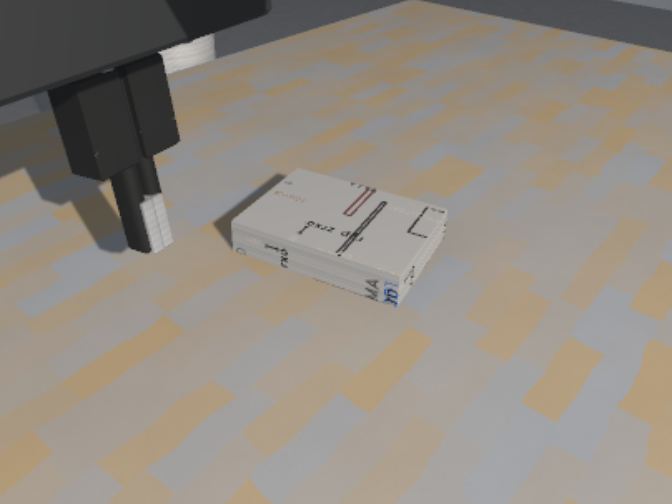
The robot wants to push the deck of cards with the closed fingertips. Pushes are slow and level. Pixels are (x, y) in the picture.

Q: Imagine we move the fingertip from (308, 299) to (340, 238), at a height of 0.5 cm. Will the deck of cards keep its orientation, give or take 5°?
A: Yes
